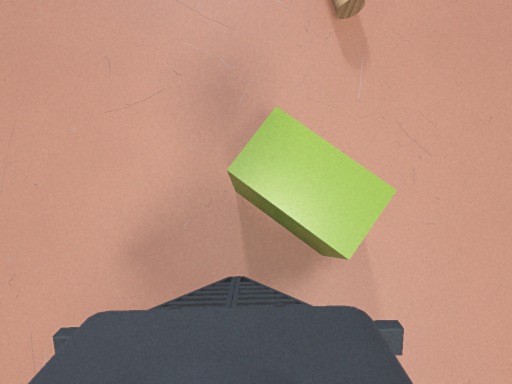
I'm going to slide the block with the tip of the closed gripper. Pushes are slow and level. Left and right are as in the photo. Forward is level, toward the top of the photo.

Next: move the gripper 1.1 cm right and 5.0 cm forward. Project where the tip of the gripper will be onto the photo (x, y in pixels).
(260, 176)

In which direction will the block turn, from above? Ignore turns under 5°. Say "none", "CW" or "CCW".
CW
